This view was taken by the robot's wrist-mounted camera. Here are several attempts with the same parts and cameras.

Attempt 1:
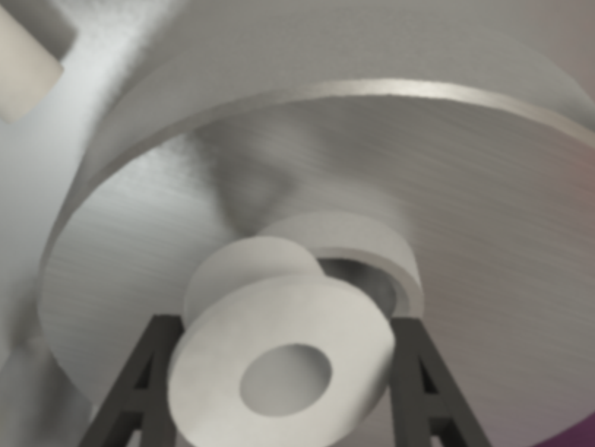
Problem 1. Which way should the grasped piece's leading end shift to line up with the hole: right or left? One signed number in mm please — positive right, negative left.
10.9

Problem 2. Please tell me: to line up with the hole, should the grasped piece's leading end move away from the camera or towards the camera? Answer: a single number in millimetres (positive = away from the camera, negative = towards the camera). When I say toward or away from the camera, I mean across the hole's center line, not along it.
8.3
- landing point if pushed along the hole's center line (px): (256, 278)
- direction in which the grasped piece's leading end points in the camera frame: [-0.23, -0.45, 0.86]

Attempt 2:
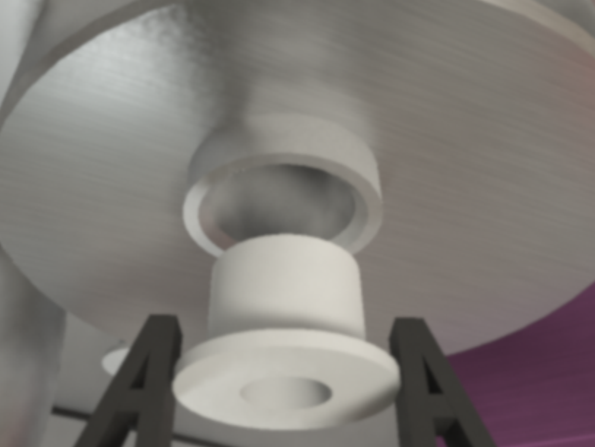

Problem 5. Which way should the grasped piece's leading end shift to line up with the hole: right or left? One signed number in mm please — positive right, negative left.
-0.4

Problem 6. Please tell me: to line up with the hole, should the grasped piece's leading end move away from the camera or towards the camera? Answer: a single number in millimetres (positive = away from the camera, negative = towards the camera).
-0.5
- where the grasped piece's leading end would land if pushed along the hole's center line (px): (284, 222)
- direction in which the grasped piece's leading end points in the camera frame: [0.02, -0.79, 0.62]
